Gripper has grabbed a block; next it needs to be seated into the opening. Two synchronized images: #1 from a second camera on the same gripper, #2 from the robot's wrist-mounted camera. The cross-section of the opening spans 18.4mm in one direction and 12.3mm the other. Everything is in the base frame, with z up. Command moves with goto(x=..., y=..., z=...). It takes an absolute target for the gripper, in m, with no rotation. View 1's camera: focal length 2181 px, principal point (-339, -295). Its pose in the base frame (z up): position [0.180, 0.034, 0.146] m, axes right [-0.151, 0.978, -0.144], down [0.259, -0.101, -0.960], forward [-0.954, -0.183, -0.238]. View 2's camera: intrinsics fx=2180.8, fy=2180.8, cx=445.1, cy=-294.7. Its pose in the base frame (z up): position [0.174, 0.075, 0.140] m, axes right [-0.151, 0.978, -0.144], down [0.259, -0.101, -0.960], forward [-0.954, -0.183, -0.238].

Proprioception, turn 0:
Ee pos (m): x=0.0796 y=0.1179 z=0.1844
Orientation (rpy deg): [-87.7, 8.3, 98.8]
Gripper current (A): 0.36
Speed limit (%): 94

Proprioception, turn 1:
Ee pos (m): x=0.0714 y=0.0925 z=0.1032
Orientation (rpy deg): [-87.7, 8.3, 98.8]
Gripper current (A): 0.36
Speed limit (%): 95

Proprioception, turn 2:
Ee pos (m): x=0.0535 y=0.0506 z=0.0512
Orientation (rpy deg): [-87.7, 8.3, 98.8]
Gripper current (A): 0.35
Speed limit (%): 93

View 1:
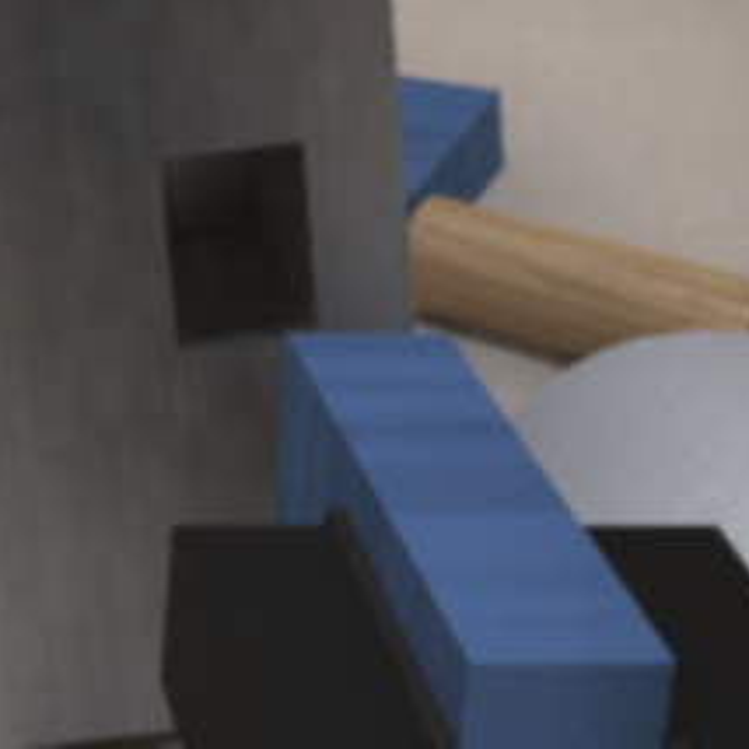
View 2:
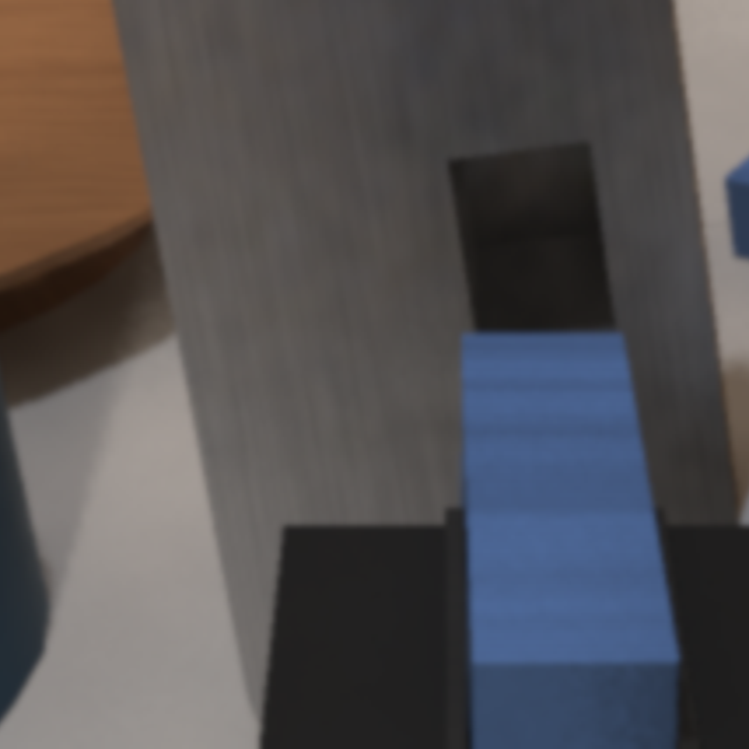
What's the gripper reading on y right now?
0.0506

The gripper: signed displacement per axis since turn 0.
x=-0.0261 y=-0.0673 z=-0.1332

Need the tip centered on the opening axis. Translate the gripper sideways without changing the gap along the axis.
goto(x=0.0535, y=0.0508, z=0.0479)
